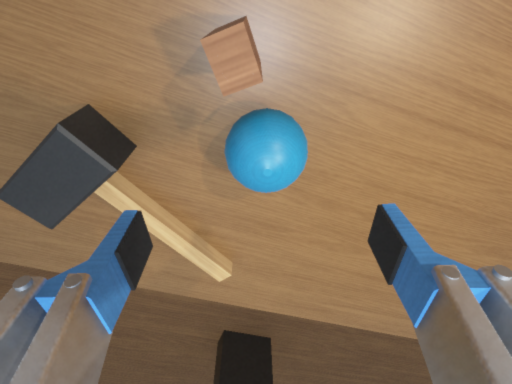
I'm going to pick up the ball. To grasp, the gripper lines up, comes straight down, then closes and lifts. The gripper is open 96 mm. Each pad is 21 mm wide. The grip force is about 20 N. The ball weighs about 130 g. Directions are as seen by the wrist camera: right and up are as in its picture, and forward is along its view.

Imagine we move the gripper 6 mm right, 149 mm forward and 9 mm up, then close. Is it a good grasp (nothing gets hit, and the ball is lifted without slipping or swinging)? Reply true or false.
false

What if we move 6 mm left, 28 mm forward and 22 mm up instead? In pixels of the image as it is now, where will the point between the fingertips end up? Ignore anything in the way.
(246, 177)
